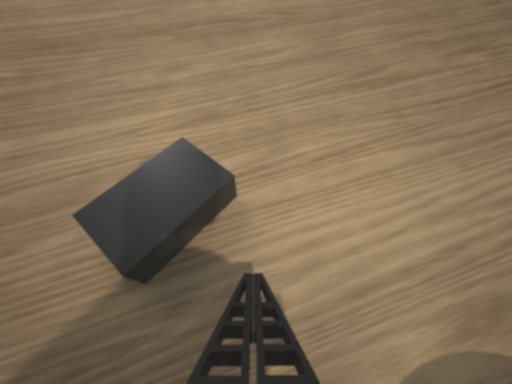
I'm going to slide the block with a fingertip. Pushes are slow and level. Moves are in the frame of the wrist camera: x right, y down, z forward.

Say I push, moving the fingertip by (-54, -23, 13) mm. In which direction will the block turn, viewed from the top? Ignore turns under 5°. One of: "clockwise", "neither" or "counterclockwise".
clockwise

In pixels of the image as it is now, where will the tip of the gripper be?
(158, 227)

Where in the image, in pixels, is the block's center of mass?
(165, 204)

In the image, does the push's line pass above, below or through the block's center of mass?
Below it
